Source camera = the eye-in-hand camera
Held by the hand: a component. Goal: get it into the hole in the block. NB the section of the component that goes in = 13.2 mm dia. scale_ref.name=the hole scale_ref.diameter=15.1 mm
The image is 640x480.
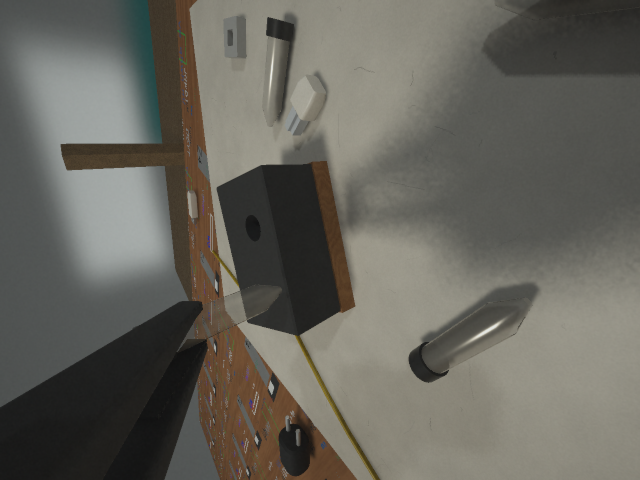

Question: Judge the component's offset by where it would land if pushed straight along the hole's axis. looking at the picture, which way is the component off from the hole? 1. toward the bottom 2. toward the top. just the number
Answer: 1
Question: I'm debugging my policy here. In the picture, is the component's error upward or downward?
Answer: Downward
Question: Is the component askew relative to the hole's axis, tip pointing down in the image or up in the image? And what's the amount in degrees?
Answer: up, 0.8°
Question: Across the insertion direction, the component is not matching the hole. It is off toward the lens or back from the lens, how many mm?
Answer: Toward the lens, 18.7 mm.
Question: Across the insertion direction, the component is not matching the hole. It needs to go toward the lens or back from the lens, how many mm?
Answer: Back from the lens, 18.7 mm.
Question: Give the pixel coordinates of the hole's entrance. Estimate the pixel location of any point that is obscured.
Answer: (252, 228)
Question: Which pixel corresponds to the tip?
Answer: (279, 289)
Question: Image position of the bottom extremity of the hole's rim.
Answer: (256, 241)
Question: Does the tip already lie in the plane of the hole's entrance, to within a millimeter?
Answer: no
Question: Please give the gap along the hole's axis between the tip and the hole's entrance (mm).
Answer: 6.5 mm
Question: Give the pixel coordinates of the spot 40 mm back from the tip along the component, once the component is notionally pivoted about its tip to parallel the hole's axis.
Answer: (199, 322)
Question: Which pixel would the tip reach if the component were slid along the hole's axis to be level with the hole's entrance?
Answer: (290, 285)
